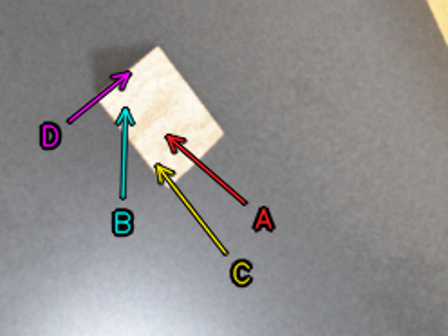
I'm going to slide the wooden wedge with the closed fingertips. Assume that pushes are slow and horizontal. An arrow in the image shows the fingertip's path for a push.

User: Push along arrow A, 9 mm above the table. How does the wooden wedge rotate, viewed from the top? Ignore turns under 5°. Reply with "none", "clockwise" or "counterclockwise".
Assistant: none
